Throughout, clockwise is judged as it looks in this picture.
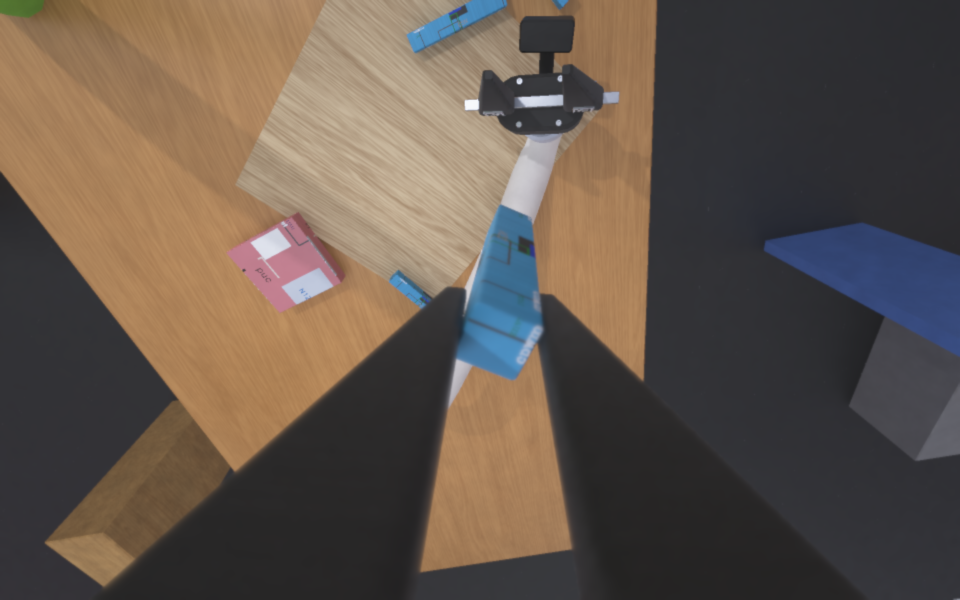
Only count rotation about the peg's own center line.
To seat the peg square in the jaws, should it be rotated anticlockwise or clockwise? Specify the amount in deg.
18° anticlockwise
